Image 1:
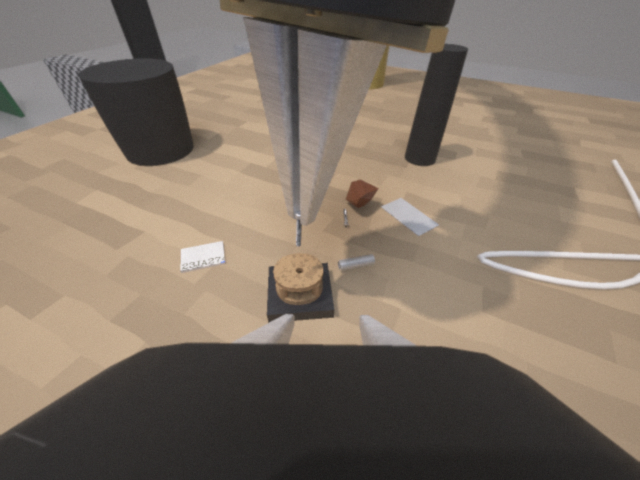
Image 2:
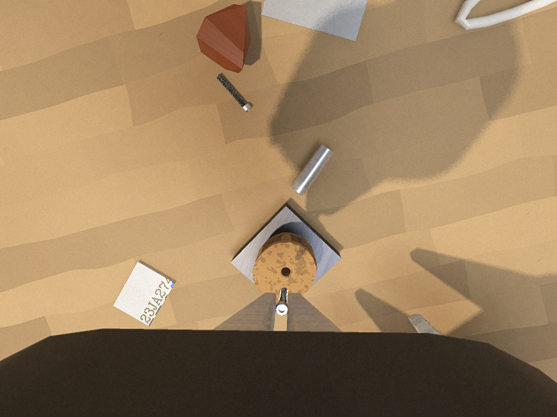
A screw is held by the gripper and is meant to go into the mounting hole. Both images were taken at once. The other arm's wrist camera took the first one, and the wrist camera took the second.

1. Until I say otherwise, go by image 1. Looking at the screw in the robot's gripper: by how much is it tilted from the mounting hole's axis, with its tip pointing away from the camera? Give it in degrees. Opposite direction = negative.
-5

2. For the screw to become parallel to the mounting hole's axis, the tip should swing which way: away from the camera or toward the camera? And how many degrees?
away, 5 degrees

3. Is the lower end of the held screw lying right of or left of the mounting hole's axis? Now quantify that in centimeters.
right, 0.03 cm

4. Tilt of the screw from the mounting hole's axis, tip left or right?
left

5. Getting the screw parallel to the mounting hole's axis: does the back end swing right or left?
left
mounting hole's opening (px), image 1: (299, 269)
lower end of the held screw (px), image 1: (298, 245)
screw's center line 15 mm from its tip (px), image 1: (299, 224)
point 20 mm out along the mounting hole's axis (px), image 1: (298, 248)
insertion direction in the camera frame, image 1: [-0.02, 0.70, 0.72]
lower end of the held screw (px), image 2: (284, 290)
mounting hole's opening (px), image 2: (285, 272)
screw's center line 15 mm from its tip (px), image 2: (282, 302)
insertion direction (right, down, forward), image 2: [0.05, -0.20, 0.98]
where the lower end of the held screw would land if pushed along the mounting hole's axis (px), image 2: (285, 271)
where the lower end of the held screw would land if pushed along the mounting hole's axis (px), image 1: (300, 269)
